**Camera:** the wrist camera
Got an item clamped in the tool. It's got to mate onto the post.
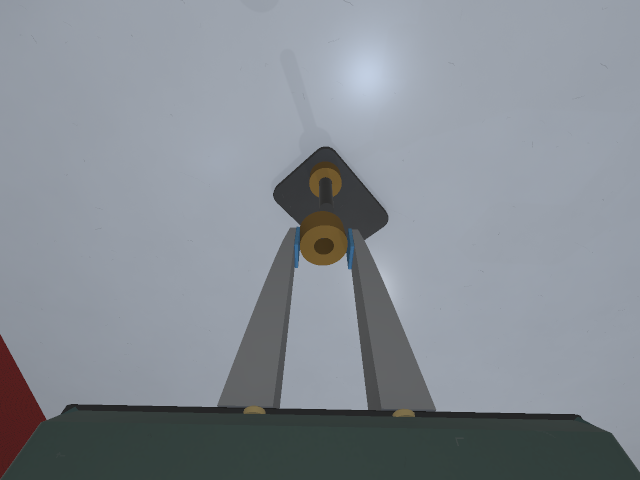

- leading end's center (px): (321, 230)
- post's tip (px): (326, 209)
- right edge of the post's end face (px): (333, 209)
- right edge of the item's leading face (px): (343, 229)
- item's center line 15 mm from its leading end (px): (323, 245)
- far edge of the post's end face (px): (326, 216)
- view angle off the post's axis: 26°
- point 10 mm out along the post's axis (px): (326, 217)
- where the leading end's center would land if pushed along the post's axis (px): (321, 209)
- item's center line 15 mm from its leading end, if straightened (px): (321, 245)
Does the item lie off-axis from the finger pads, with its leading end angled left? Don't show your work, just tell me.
yes
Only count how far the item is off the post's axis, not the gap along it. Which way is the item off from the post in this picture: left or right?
left
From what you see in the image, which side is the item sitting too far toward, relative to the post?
The left
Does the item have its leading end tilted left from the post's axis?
yes
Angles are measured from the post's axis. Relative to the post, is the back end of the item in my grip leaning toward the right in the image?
Yes
